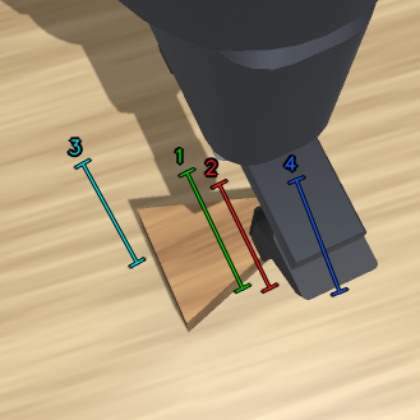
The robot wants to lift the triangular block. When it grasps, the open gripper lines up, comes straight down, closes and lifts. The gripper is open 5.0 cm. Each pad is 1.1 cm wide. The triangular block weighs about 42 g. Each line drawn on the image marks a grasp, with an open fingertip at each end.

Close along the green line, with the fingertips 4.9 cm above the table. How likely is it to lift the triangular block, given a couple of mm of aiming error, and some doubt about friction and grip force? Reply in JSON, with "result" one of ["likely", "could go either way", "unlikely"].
{"result": "unlikely"}
